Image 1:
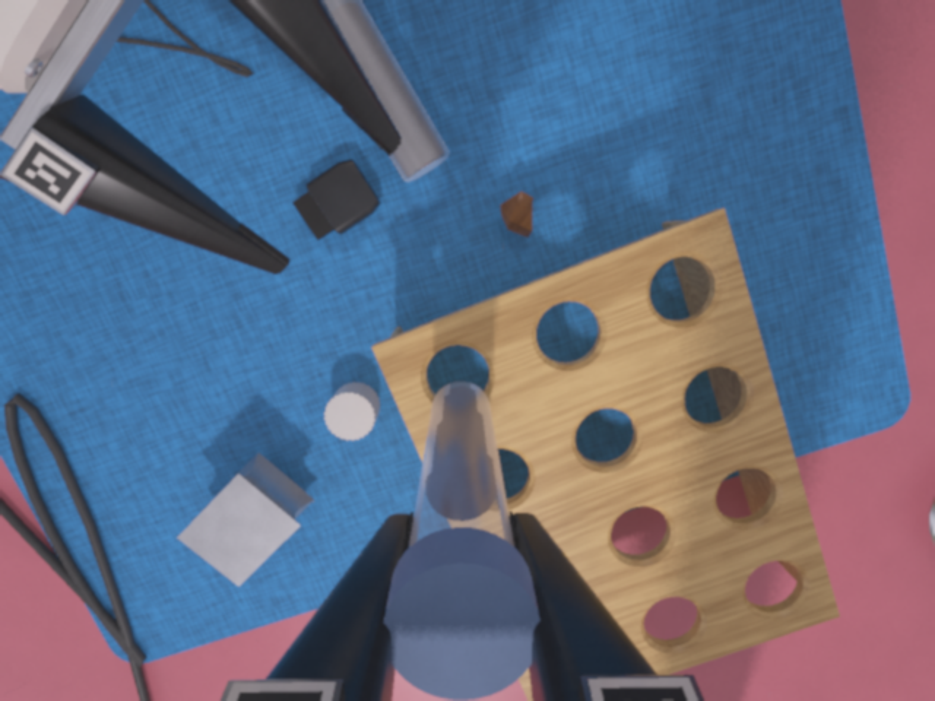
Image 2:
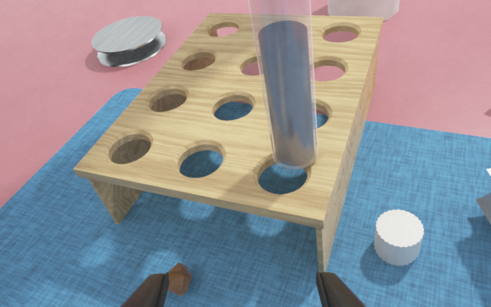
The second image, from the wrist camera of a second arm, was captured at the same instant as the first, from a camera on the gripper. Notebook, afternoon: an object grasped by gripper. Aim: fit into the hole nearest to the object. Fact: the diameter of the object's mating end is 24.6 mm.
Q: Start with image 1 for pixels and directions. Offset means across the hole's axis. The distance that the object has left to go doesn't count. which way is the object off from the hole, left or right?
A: right

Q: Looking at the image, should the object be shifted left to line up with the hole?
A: Yes

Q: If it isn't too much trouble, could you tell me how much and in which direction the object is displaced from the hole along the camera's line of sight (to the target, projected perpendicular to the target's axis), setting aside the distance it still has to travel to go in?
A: 13.4 mm away from the camera

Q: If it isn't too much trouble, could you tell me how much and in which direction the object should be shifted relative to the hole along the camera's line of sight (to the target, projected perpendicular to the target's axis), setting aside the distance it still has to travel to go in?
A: 13.4 mm toward the camera
